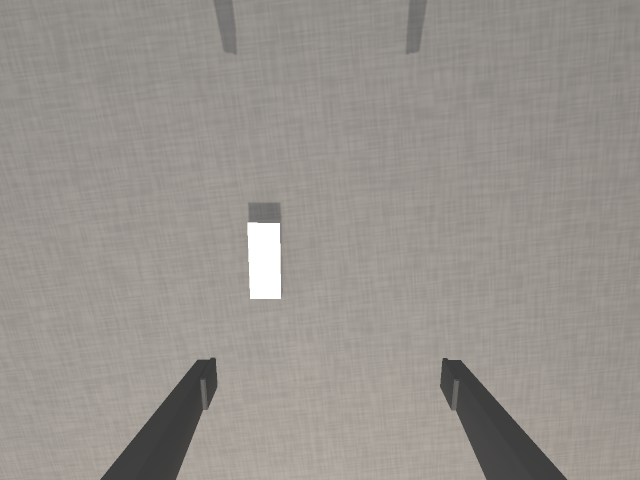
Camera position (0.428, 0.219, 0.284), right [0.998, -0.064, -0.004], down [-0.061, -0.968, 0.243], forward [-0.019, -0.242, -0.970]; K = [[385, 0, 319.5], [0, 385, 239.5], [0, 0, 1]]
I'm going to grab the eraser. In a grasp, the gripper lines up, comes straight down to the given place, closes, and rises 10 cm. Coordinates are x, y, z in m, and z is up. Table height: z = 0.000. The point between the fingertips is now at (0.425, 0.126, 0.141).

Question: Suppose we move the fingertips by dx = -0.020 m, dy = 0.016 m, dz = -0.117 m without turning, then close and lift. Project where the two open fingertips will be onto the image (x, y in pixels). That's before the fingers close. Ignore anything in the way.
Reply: (229, 257) and (362, 257)

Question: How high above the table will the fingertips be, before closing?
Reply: 0.023 m

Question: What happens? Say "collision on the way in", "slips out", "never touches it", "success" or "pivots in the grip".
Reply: never touches it

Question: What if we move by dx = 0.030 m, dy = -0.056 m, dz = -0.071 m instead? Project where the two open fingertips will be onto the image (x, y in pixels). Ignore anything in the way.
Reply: (305, 383) and (454, 383)

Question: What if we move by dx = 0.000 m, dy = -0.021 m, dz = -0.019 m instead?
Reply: (233, 388) and (428, 388)
